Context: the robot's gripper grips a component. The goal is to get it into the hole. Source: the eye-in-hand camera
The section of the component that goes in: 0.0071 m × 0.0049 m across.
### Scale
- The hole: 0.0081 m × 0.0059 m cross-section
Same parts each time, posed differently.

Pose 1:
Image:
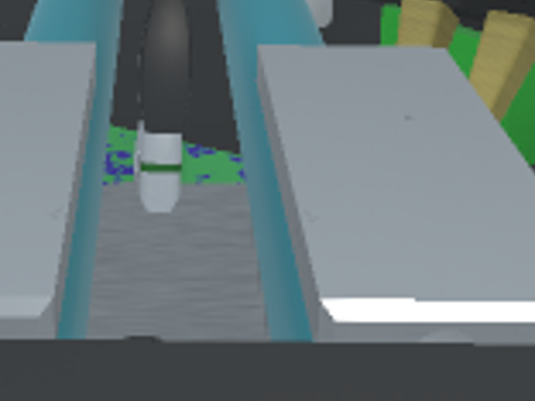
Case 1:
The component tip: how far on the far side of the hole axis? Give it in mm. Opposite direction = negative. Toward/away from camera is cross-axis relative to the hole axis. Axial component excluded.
0
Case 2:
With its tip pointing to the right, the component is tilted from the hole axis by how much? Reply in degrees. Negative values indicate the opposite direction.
-1.5

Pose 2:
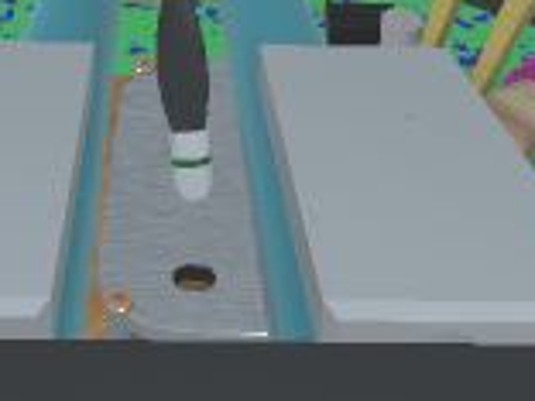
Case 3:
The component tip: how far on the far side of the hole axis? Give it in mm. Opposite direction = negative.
-1
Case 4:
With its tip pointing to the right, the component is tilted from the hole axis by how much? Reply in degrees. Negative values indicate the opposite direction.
6.5

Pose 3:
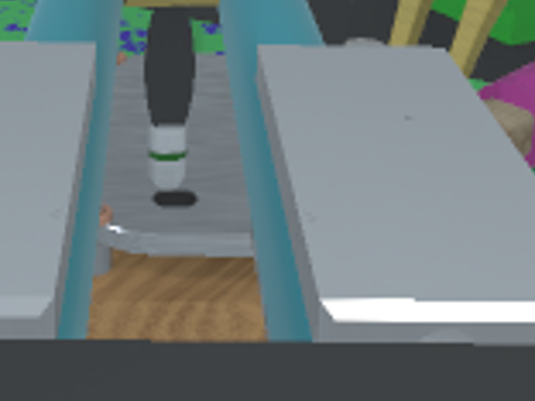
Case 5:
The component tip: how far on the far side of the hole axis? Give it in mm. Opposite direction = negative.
1
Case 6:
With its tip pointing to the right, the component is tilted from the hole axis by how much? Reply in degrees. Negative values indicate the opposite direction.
0.0

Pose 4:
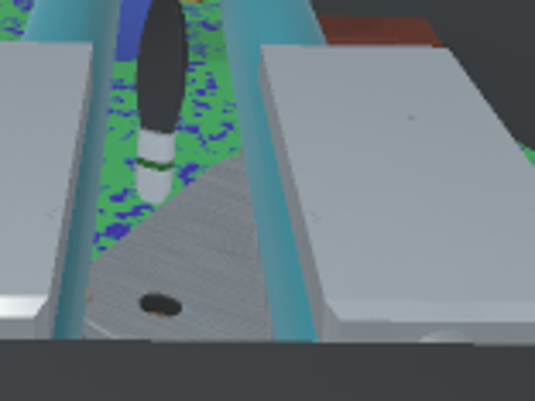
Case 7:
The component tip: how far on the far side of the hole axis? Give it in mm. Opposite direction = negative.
-2
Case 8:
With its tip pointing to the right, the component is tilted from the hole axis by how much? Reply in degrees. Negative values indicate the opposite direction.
-3.1

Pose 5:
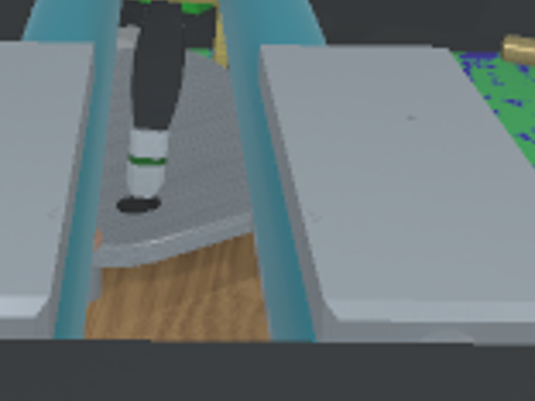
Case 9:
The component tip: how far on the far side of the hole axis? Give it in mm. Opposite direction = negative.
-1
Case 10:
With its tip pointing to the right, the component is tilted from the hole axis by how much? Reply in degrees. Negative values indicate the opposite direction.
-5.8

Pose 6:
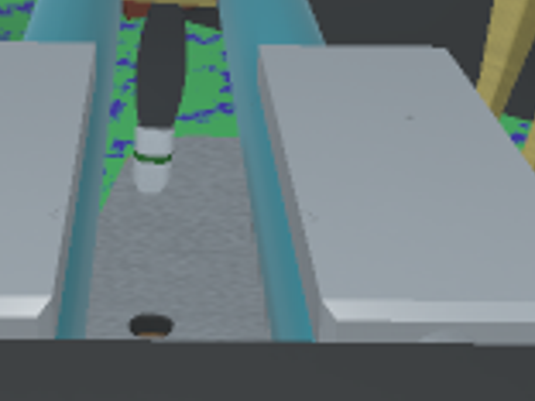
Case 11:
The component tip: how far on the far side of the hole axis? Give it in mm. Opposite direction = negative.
8
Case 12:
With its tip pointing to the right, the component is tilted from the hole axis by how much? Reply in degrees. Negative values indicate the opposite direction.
-8.8

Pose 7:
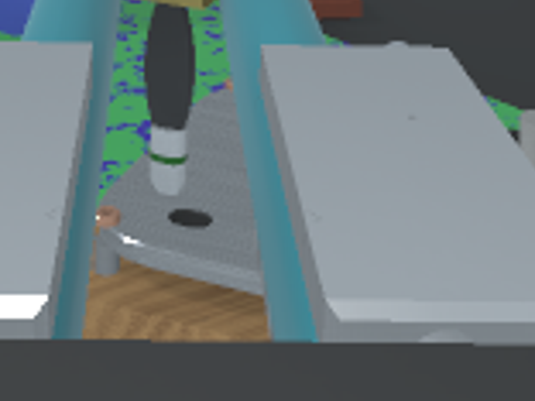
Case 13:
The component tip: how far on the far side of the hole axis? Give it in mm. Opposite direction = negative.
-2
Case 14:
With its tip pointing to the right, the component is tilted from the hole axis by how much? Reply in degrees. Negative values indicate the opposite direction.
-0.3

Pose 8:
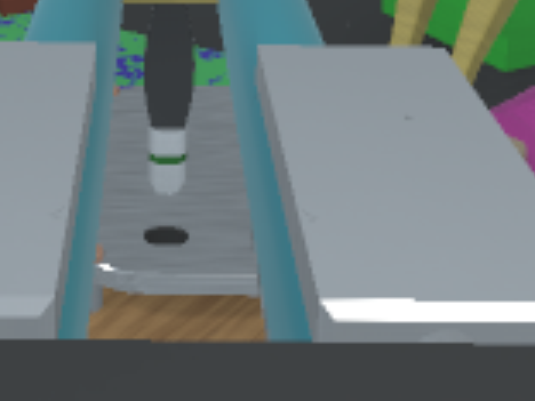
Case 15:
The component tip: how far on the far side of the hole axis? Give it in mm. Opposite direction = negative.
0
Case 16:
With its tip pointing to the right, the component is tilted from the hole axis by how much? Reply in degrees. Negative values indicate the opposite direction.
0.0
